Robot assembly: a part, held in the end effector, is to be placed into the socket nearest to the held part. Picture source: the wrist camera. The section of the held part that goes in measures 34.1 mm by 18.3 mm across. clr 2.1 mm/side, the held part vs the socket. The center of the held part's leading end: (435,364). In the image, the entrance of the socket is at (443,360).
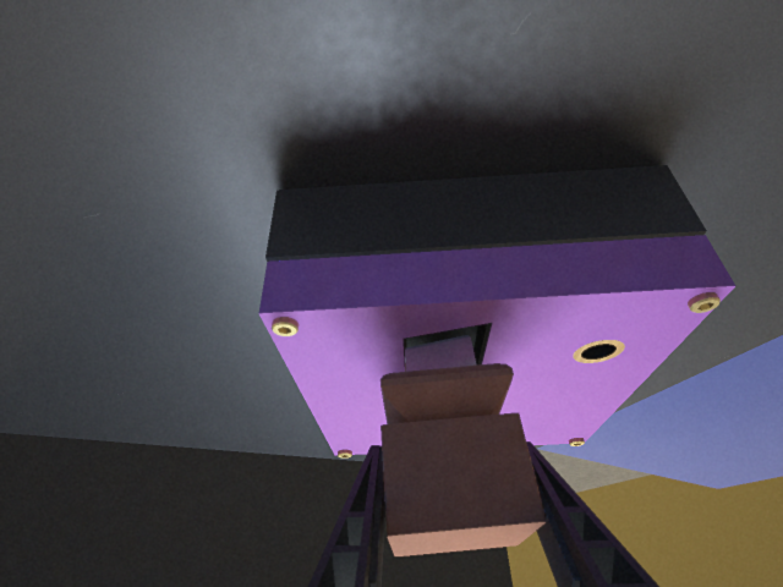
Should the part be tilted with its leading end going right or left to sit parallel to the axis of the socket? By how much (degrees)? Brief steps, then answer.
Leading end at (435,364)
30 mm back along its center line: (449,465)
If it were straight, that would be at (445,466)
The difference has a component of 4.6 px right
At about 3.77 px/mm, that's 4.6 / 3.77 = 1.2 mm
Its rear end leans asin(1.2 / 30) = 2° that way, so its leading end points left
Answer: 2° right
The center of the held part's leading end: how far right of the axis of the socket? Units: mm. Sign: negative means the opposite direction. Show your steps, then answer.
Leading end at (435,364), socket at (443,360)
Gap along the axis ≈ 1.5 mm
Pushed straight in, it lands at (434,360)
Its miss has a component of 9.2 px left
Scale that way ≈ 3.26 px/mm
Offset = 9.2 / 3.26 = 2.8 mm
Answer: -2.8
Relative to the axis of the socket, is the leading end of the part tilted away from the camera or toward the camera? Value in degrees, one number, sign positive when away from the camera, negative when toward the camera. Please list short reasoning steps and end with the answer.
If it were straight, the part would be seen about 64° from end-on
It's seen about 63° from end-on
Its rear end leans 64 - 63 = 1° toward the camera, so its leading end points away from the camera
Answer: 1
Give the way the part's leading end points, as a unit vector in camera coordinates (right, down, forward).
[-0.07, -0.80, 0.59]
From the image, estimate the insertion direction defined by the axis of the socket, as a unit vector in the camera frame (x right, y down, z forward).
[-0.04, -0.81, 0.58]
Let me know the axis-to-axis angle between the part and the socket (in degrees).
2
